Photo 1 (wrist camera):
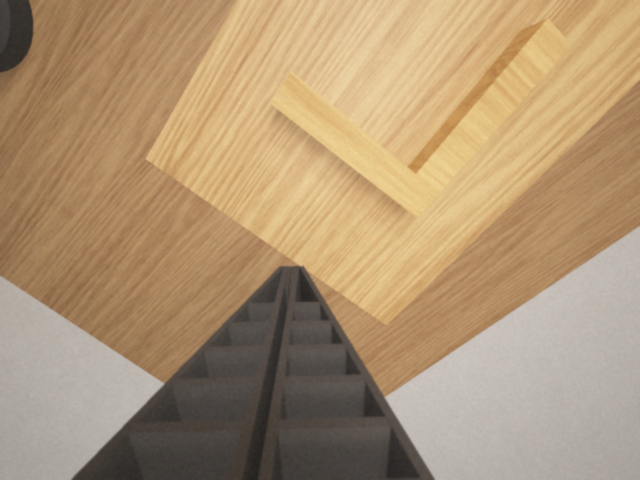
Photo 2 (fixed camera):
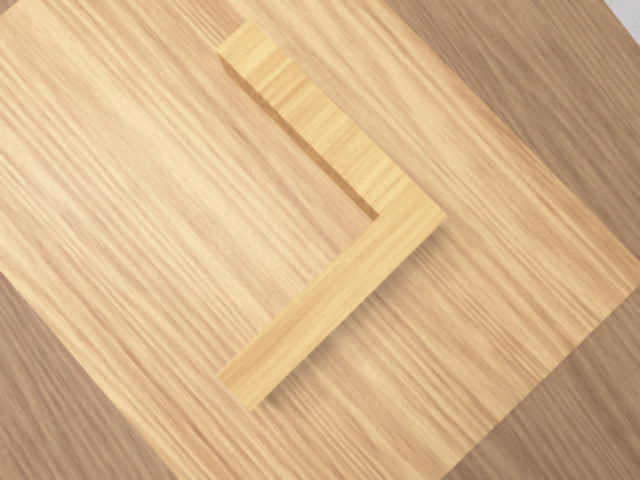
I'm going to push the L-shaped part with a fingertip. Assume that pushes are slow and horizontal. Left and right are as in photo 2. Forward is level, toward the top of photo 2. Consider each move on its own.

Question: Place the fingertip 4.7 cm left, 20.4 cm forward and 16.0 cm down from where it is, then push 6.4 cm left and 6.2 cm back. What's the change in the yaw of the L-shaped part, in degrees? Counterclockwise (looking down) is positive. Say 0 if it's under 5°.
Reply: 33

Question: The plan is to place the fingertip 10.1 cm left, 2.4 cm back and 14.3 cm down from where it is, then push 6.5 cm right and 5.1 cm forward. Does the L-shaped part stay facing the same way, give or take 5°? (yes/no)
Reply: no

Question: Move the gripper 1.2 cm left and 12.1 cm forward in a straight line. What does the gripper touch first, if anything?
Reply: Nothing
